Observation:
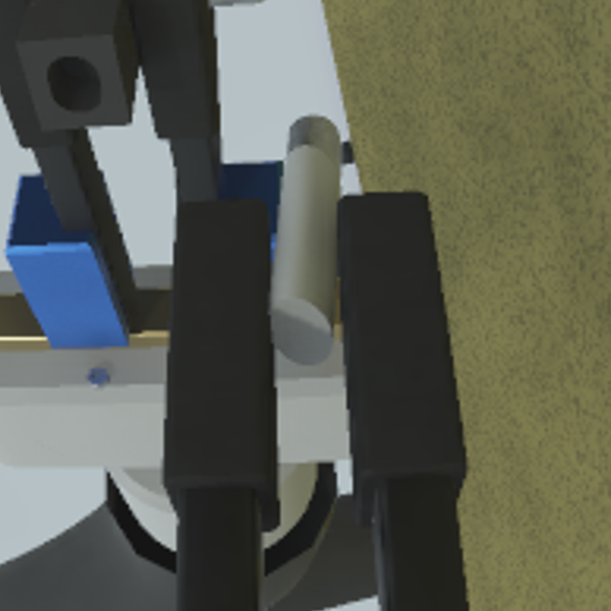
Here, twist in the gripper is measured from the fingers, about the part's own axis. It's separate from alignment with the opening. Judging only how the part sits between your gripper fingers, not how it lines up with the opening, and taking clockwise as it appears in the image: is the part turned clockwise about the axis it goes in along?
No
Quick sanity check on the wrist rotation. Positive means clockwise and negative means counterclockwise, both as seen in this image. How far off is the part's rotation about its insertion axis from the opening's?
-8°
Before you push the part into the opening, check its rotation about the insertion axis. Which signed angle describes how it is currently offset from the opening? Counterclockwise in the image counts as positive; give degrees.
+8°
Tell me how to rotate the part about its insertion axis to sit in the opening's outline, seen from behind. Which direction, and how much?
Clockwise, 8 degrees
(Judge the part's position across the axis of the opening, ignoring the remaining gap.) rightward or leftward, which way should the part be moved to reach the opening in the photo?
leftward
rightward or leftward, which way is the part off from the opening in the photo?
rightward
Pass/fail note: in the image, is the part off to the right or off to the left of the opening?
Off to the right
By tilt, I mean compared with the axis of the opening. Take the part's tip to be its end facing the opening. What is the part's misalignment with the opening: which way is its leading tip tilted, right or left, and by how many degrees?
Right, 6 degrees
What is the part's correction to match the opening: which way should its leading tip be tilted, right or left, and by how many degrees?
Left, 6 degrees
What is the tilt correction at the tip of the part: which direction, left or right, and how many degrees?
Left, 6°
